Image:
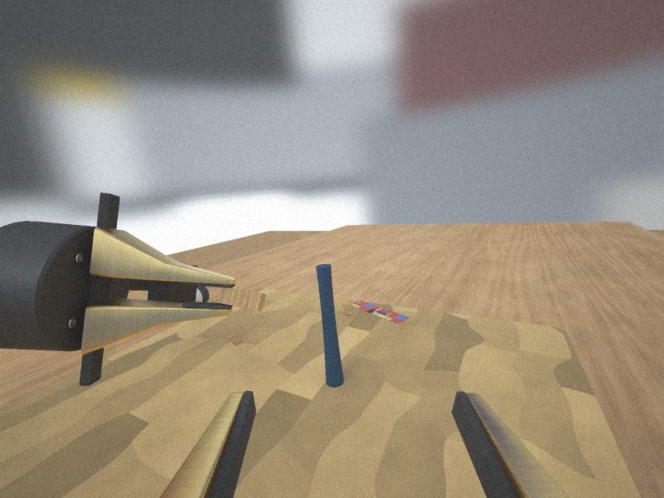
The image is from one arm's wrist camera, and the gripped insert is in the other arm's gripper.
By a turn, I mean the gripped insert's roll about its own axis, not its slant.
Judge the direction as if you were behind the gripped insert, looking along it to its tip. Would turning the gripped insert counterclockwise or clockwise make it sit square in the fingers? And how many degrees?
clockwise, 15.5°

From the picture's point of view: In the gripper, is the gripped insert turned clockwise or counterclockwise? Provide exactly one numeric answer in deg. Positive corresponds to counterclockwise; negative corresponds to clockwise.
-15.5

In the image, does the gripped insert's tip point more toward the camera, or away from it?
toward
